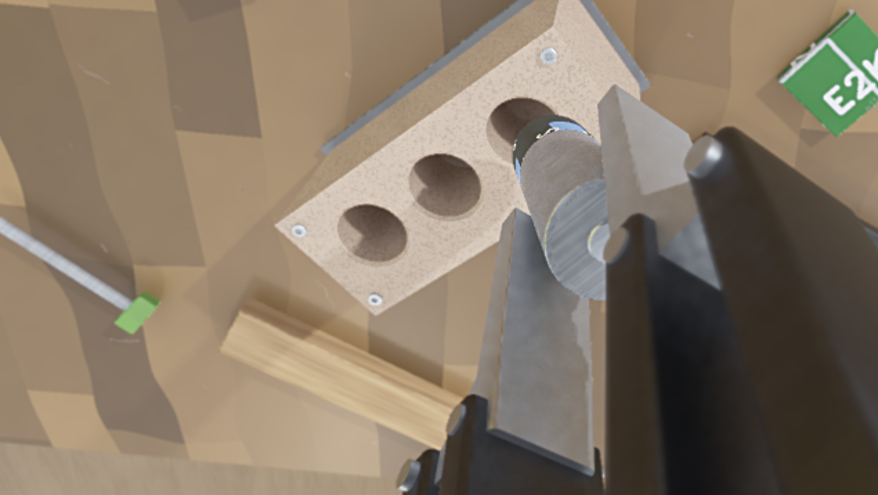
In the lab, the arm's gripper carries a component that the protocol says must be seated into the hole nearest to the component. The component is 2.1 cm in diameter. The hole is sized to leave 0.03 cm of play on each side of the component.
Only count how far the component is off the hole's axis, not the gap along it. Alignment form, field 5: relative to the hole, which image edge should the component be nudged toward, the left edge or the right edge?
Left edge

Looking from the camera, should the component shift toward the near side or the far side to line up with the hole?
Far side

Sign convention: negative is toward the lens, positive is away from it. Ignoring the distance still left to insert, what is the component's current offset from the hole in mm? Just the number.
-5

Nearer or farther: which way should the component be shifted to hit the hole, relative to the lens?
Farther

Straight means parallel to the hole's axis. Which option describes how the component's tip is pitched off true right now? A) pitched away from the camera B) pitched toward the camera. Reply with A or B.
A

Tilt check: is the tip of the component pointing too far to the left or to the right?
left

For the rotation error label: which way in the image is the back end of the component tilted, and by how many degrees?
Right, 8°
